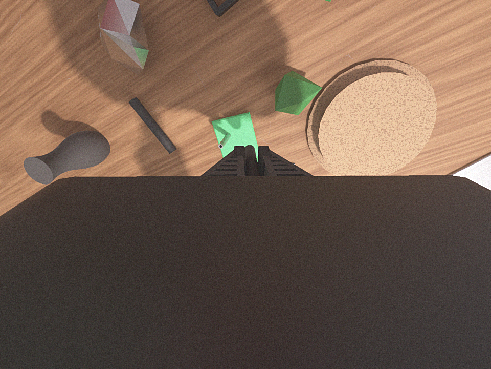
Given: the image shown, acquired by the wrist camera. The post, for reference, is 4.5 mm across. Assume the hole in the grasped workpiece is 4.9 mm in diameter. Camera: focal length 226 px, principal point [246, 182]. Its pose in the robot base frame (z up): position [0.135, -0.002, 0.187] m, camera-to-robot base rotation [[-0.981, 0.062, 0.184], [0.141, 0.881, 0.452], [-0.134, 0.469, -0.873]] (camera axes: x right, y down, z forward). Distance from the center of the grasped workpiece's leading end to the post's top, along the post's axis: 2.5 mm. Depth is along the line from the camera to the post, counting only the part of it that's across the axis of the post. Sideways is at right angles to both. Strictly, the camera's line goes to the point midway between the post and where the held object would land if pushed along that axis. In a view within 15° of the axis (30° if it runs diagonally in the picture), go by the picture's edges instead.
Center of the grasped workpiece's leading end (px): [249, 149]
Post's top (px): [220, 146]
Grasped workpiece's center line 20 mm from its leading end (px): [250, 160]
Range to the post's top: 17.0 cm
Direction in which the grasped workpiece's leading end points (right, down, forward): [-0.03, -0.47, 0.88]
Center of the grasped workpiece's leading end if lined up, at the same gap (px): [219, 147]
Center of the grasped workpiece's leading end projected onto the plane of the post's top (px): [249, 148]

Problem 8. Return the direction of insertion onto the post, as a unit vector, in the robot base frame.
[0.00, 0.00, -1.00]

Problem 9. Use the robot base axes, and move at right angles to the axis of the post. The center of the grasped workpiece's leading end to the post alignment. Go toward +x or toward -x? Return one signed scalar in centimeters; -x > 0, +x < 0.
-2.12

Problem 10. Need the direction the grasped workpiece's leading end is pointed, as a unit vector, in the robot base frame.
[0.16, -0.02, -0.99]

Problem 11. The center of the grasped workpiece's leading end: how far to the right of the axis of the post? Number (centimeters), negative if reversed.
1.95

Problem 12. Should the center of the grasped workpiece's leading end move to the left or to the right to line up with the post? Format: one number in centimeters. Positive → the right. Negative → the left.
-1.95

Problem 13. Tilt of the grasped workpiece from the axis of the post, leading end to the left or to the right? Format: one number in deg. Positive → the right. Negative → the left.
-8.4

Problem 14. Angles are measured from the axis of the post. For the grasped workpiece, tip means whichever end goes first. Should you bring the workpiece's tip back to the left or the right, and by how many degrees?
The right, 8.4°

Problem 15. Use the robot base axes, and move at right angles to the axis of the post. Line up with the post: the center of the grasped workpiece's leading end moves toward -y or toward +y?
-y
